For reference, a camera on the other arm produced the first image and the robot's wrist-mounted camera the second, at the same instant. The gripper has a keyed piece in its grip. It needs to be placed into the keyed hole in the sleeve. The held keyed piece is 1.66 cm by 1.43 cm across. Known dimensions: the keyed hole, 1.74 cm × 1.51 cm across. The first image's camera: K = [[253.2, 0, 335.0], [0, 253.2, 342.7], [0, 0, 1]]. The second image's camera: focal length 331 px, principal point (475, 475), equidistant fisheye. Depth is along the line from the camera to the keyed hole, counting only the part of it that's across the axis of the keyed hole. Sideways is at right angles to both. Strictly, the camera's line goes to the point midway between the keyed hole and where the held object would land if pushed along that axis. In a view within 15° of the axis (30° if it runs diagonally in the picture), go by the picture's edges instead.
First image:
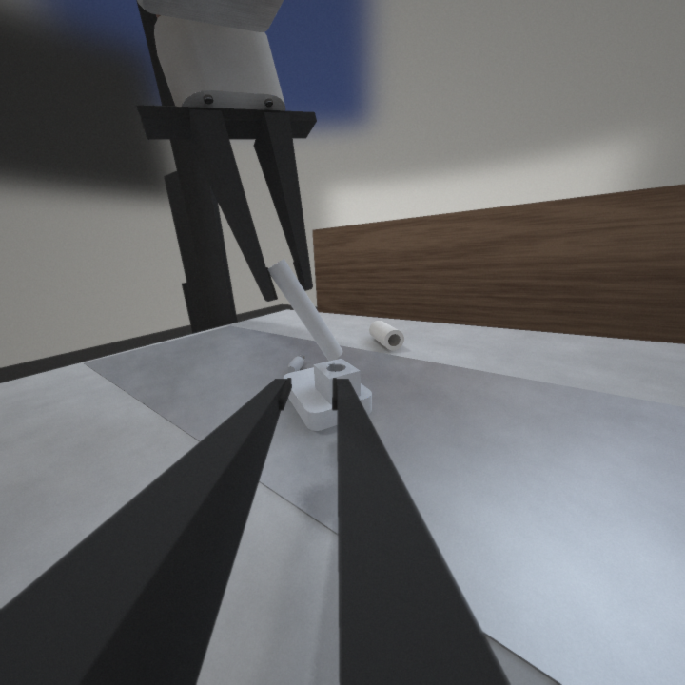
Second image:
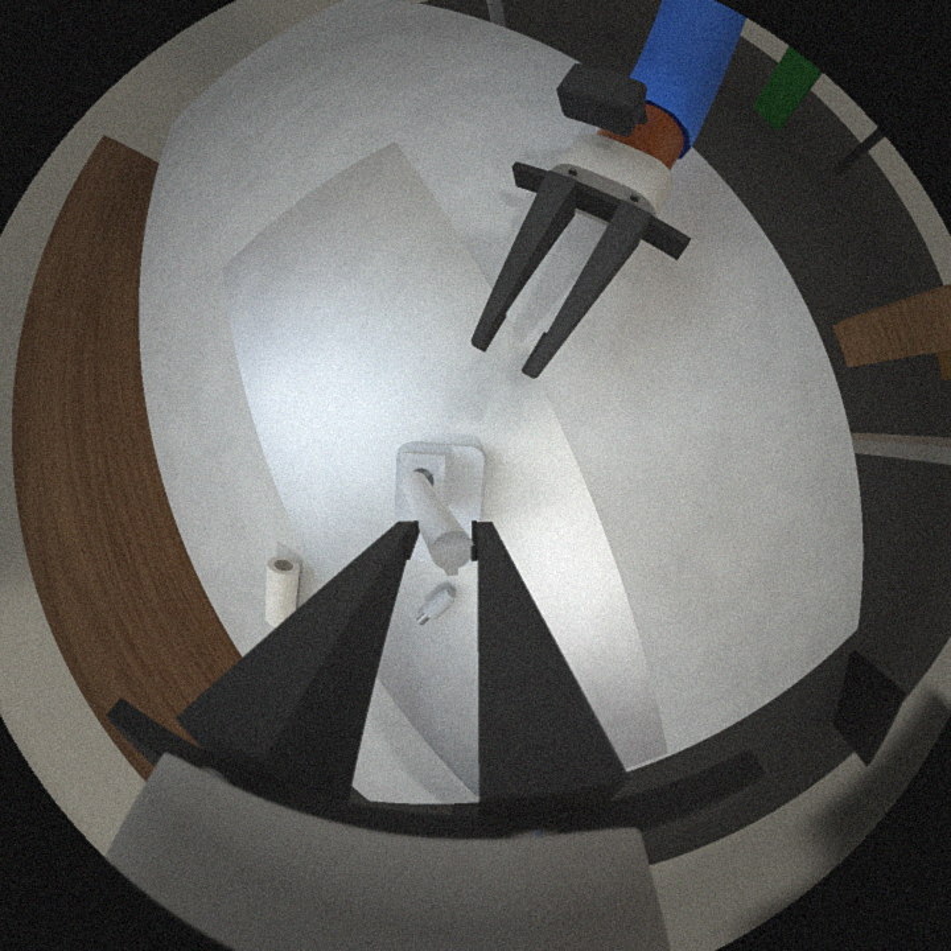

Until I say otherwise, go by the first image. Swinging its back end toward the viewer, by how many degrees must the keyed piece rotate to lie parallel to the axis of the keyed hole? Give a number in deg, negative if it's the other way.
-8
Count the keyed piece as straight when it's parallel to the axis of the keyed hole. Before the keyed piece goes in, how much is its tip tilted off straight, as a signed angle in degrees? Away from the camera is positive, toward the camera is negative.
+8°
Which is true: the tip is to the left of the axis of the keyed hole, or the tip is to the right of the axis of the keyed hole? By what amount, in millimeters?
0.1 mm left
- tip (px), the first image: (335, 355)
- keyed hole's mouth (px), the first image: (336, 367)
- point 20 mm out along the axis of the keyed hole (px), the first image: (335, 344)
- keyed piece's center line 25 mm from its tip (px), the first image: (319, 330)
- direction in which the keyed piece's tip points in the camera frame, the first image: [0.50, 0.78, 0.39]
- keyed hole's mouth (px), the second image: (421, 481)
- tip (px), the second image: (414, 484)
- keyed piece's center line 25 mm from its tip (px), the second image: (422, 497)
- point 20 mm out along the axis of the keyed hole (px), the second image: (409, 486)
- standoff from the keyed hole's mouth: 11.2 mm
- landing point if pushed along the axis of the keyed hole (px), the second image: (421, 481)
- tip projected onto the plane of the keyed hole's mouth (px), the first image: (335, 367)
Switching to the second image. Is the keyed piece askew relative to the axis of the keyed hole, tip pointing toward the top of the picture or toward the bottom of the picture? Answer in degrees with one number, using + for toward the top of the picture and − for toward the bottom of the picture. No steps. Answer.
17
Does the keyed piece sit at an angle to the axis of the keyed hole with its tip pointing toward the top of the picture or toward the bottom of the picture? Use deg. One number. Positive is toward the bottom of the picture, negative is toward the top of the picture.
-17
